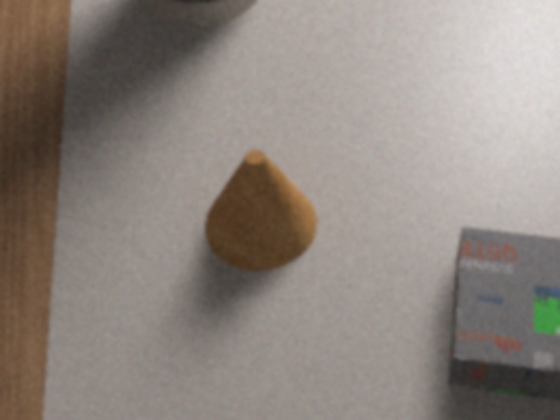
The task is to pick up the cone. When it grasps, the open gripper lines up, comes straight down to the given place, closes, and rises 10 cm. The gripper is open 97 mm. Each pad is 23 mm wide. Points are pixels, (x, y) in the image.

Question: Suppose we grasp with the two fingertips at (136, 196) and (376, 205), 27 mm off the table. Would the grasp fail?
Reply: No
